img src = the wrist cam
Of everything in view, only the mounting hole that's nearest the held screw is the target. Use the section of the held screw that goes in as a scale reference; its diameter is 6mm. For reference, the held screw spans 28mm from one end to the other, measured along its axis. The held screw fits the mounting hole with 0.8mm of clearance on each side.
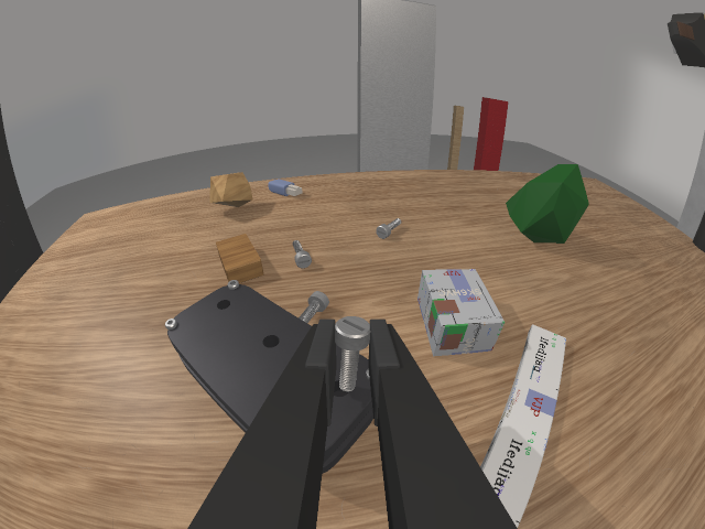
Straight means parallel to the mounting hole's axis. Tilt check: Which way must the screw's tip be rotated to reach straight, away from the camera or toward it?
The tip must be rotated 10° away from the camera.

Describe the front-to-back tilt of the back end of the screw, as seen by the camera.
Leaning away from the camera

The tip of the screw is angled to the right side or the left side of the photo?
It is angled to the left side.

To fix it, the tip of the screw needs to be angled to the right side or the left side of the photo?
It needs to be angled to the right side.

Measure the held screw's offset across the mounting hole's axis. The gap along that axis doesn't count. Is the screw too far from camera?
No

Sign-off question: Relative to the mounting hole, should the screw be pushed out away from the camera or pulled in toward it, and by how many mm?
Out away from the camera, 0.8 mm

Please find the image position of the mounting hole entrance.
(339, 388)

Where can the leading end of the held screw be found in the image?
(347, 386)

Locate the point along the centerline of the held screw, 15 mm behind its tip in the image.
(350, 356)

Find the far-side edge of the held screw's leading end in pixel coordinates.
(346, 380)

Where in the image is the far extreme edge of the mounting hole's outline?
(339, 380)

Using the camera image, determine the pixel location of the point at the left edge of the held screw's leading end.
(339, 385)

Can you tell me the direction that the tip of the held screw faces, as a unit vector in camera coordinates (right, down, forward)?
[-0.08, 0.91, 0.41]

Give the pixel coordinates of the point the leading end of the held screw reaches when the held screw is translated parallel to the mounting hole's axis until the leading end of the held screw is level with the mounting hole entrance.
(347, 389)
